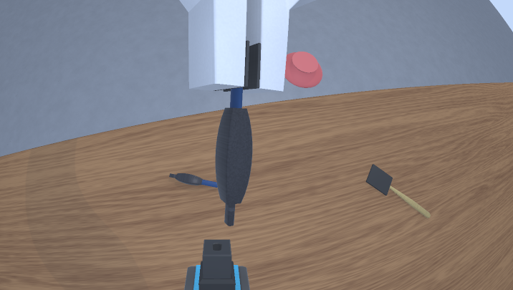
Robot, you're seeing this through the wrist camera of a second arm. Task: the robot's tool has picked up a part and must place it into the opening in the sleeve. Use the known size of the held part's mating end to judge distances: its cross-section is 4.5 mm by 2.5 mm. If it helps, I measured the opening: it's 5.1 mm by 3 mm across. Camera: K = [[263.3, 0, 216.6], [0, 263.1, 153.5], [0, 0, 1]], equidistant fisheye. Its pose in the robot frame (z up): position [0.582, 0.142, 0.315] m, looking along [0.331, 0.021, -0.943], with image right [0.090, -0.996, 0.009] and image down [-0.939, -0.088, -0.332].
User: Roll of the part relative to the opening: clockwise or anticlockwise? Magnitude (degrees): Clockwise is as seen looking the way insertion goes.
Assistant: Hard to tell from this view: probably between 16.0° anticlockwise and 53.0° anticlockwise. I'd look again from closer, or from another side.
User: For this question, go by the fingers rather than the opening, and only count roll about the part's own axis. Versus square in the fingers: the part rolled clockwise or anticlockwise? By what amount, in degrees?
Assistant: Hard to tell from this view: probably between 23.0° clockwise and 14.0° anticlockwise. I'd look again from closer, or from another side.
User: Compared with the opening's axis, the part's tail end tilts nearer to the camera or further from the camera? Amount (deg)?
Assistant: 0.5° further
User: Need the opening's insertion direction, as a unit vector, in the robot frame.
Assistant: [-0.87, -0.08, -0.48]
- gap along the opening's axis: 6 mm
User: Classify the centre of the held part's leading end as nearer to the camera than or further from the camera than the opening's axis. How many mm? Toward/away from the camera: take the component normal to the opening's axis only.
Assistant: 6 mm further
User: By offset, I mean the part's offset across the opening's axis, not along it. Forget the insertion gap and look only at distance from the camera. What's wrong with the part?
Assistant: Too far from the camera.
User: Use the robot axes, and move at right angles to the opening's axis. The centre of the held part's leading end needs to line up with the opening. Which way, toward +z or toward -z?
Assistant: +z
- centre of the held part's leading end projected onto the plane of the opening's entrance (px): [228, 238]
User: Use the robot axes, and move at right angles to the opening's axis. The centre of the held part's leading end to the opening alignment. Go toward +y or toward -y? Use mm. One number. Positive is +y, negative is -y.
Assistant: 4
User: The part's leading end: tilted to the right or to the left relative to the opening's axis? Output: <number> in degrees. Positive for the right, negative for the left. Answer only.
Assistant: -2.7
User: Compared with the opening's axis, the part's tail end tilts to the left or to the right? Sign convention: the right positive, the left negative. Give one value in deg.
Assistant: 2.7
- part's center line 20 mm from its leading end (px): [232, 169]
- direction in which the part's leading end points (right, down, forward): [-0.05, 0.99, 0.16]
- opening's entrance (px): [217, 246]
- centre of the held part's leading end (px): [229, 223]
